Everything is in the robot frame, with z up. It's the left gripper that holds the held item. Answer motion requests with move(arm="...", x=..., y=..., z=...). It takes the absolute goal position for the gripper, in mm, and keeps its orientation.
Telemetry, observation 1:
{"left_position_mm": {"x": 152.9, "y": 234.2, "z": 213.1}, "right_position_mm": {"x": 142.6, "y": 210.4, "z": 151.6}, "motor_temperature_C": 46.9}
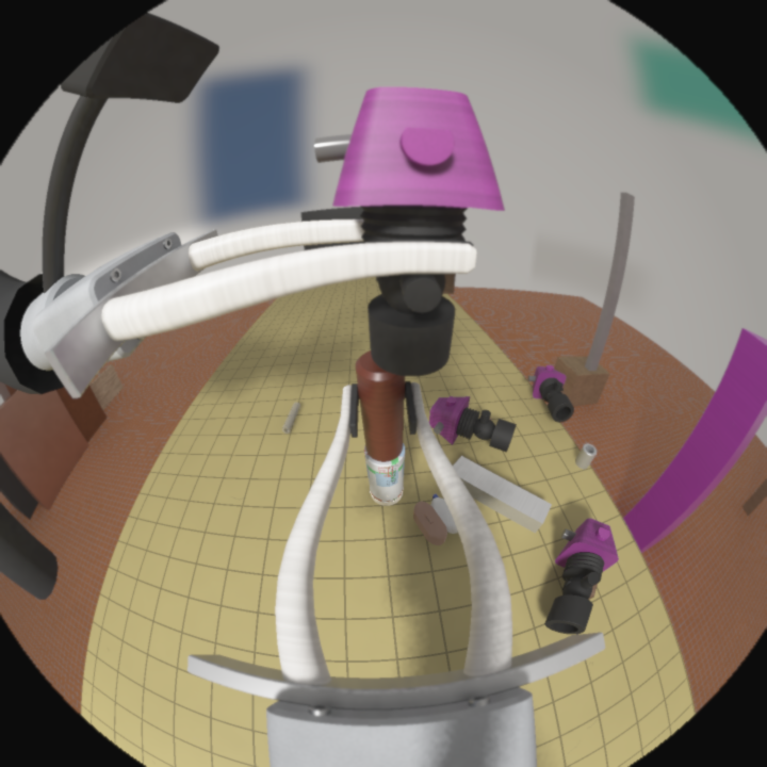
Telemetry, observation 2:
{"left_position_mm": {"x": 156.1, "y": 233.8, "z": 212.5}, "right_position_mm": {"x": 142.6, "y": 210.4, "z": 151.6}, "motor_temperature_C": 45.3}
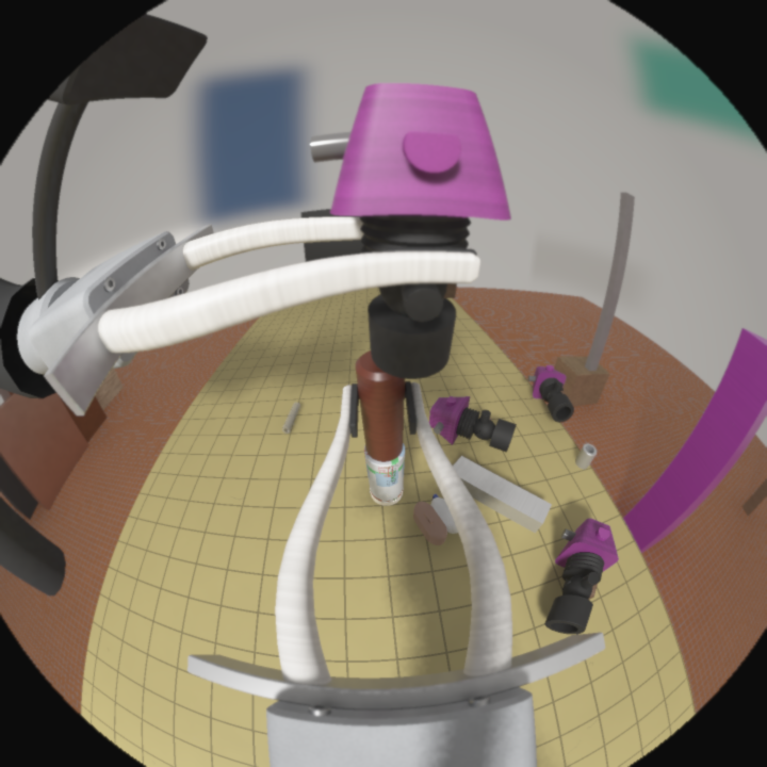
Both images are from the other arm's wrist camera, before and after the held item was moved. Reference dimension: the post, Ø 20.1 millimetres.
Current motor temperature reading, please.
45.3 C
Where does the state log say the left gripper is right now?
{"x": 156.1, "y": 233.8, "z": 212.5}
